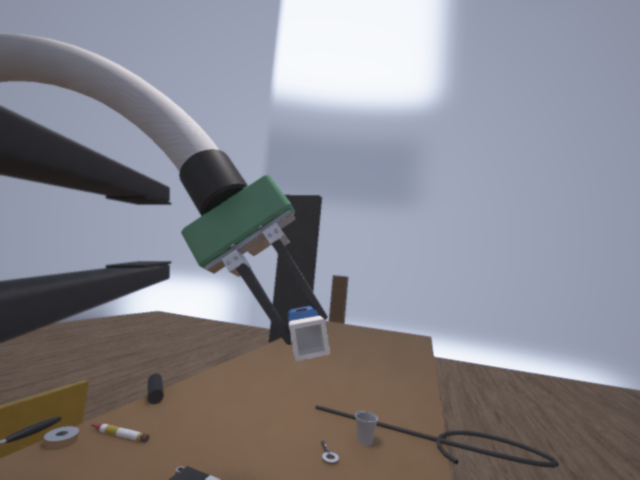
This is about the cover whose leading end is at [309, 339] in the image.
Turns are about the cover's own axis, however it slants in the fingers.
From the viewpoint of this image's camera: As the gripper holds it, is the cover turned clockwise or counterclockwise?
Clockwise
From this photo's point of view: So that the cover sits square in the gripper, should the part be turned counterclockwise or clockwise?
Counterclockwise
